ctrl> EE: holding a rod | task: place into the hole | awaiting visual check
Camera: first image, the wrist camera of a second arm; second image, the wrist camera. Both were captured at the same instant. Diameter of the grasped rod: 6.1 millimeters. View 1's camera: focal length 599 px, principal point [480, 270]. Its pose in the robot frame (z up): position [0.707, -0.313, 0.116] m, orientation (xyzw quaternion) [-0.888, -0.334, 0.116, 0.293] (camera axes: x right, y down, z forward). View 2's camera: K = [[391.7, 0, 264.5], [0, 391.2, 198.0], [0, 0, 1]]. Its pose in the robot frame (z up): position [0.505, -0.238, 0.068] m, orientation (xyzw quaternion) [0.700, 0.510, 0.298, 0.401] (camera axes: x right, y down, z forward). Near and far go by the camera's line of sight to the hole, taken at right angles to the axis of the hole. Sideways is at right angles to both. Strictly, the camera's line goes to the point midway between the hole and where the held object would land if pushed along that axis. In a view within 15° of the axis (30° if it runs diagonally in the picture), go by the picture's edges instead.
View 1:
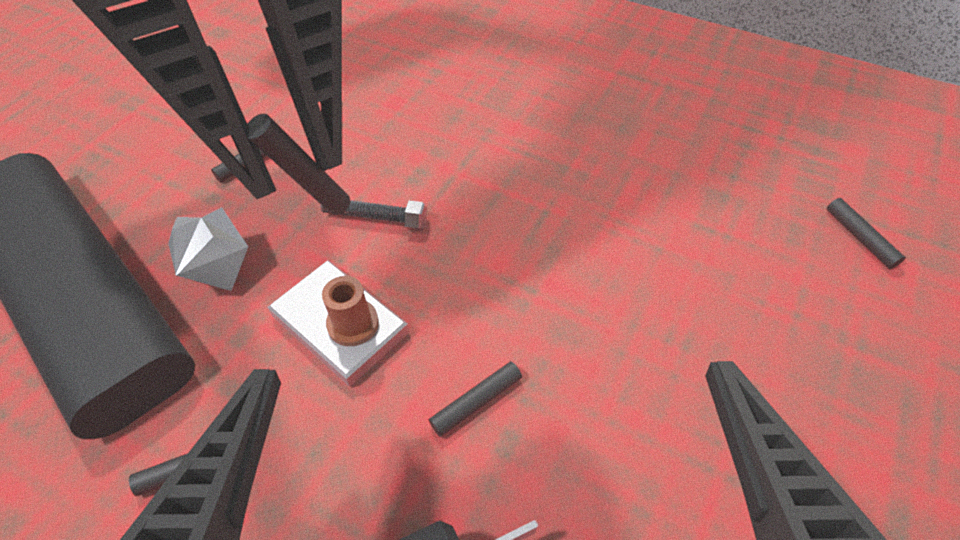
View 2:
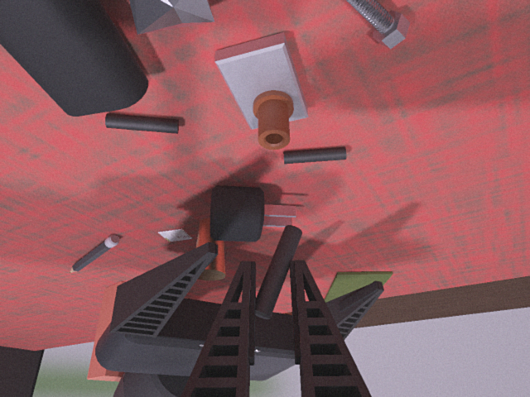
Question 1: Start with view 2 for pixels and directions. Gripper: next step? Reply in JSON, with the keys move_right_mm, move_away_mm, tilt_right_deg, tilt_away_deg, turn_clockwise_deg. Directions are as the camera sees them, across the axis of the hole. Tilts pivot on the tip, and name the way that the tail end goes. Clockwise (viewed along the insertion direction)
{"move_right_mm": -5.5, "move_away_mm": -2.7, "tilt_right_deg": 22, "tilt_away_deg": 4, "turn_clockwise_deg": 0}

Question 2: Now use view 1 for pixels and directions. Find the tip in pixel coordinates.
[339, 203]

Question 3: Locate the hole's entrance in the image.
[342, 292]

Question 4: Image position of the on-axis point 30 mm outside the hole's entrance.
[317, 221]

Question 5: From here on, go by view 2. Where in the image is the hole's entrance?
[274, 140]

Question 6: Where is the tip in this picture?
[293, 230]

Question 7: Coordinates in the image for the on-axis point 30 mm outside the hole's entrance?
[276, 213]

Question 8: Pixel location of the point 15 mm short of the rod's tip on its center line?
[277, 271]

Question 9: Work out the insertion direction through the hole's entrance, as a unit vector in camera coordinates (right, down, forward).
[-0.01, -0.87, 0.50]

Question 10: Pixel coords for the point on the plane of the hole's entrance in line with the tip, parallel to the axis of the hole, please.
[289, 144]

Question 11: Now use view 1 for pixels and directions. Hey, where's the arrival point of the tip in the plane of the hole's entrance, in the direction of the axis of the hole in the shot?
[364, 289]

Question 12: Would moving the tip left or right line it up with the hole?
Left
